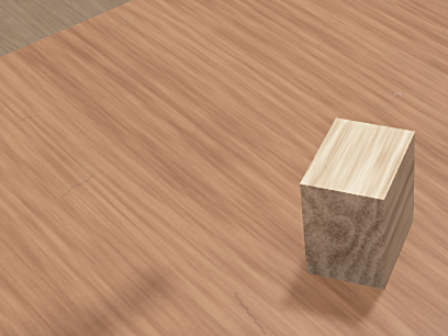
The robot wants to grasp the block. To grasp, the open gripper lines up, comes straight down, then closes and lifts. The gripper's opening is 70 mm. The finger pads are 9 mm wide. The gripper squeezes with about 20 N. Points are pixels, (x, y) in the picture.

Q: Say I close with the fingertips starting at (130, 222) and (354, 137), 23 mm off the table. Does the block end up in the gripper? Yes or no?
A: No
